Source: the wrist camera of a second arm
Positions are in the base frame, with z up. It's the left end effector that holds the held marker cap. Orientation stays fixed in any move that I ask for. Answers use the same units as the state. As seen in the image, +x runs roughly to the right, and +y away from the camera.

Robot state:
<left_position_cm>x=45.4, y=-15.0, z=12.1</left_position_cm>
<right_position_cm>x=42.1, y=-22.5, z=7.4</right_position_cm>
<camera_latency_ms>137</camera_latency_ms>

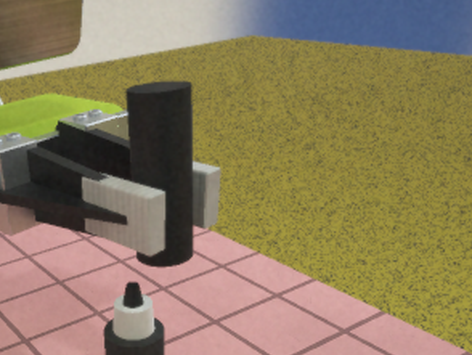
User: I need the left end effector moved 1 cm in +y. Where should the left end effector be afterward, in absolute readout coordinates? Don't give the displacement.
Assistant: x=45.4, y=-14.0, z=12.1
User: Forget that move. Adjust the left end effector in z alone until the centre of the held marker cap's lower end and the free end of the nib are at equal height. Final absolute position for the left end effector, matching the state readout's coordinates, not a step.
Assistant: x=45.4, y=-15.0, z=11.8
